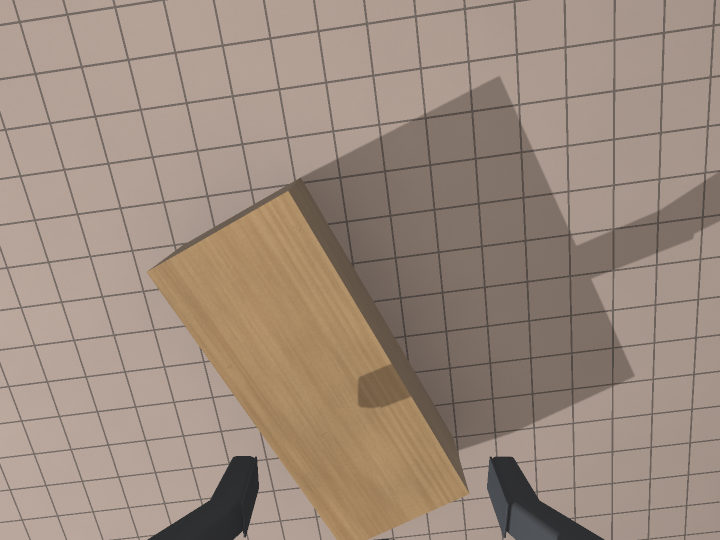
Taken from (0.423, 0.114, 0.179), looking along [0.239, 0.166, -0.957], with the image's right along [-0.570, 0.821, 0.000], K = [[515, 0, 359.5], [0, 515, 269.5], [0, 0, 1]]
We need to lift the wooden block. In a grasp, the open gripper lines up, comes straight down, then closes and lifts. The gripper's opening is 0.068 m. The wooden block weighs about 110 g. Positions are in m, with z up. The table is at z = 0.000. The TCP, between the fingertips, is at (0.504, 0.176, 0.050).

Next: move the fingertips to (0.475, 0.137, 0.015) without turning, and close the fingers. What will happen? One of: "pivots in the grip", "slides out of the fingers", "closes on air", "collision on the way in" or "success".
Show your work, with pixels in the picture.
Open fingertips: (223, 287) and (426, 287)
Their height above the table: 0.015 m
Way in: a finger hits the wooden block at (210, 321).
Answer: collision on the way in

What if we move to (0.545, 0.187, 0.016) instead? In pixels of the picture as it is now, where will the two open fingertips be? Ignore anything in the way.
(243, 501) and (422, 501)

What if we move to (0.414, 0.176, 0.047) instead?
(442, 223) and (704, 224)

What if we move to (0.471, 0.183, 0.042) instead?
(343, 389) and (571, 390)

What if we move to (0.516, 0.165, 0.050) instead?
(208, 483) and (436, 484)

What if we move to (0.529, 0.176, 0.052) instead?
(214, 532) and (438, 533)

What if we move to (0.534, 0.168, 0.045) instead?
(191, 513) and (406, 514)

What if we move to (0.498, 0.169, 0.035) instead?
(259, 418) and (473, 419)
